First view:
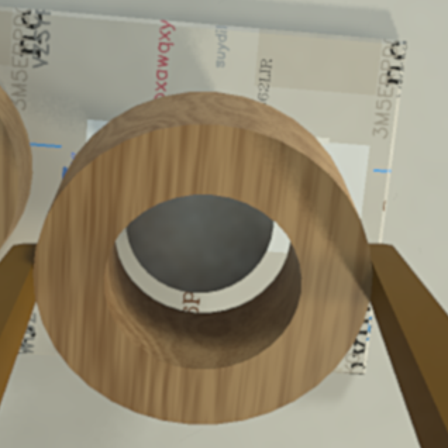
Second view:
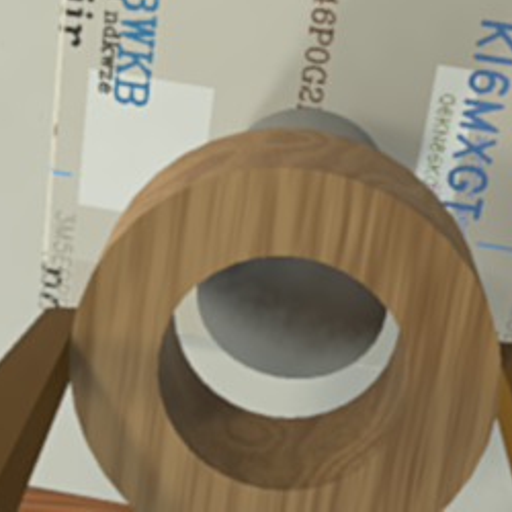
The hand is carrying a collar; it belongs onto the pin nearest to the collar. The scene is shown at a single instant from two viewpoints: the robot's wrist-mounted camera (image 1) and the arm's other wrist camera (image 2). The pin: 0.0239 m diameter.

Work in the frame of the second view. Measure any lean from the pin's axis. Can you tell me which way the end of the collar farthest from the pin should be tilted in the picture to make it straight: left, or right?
Left

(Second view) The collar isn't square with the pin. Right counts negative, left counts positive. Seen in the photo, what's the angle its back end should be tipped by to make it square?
2°

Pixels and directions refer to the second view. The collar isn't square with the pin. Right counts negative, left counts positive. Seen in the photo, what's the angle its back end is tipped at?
-2°

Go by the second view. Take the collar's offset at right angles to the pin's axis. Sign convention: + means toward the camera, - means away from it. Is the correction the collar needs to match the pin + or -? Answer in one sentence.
The correction is -.

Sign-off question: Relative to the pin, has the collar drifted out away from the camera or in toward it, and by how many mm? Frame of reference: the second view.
In toward the camera, 1.1 mm

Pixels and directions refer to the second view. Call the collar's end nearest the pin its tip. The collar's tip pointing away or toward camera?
away

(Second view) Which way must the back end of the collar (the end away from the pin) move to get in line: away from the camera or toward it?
Away from the camera

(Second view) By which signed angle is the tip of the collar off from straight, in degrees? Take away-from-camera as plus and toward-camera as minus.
+11°
